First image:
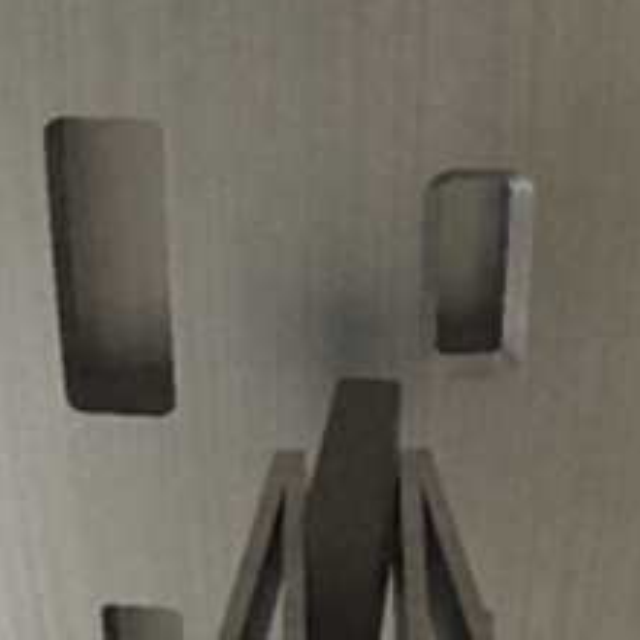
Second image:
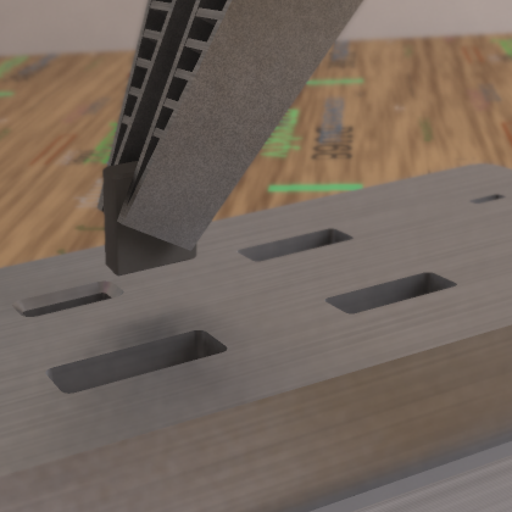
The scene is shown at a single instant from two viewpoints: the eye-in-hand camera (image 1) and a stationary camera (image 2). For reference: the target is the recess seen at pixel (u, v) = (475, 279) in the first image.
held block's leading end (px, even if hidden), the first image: (368, 455)
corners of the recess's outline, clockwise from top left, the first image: (444, 188), (515, 187), (504, 362), (436, 364)
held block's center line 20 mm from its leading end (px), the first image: (340, 596)
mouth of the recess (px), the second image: (68, 298)
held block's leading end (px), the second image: (151, 262)
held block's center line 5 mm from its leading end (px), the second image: (151, 239)
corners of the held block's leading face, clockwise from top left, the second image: (108, 266), (183, 249), (193, 258), (117, 276)
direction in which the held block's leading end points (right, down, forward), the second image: [0.02, 0.88, 0.48]
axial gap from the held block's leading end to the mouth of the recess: 8 mm
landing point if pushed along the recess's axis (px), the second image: (154, 298)
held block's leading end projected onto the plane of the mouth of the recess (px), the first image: (365, 412)
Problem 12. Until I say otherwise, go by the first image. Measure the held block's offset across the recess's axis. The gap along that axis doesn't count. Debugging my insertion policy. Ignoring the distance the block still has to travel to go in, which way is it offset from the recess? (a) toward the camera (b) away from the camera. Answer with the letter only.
b
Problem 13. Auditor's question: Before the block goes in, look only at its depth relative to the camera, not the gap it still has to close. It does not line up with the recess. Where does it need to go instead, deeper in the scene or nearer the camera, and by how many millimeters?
Nearer the camera, 13 mm
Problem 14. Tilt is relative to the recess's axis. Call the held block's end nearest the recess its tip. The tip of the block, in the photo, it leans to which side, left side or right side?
right
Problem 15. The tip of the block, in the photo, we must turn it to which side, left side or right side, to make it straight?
left
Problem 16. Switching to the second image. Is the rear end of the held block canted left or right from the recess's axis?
right
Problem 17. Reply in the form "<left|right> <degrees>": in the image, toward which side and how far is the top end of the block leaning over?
right 3.1
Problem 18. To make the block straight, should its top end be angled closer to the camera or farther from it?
It should be angled farther from the camera.
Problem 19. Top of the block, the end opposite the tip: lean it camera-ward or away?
Away
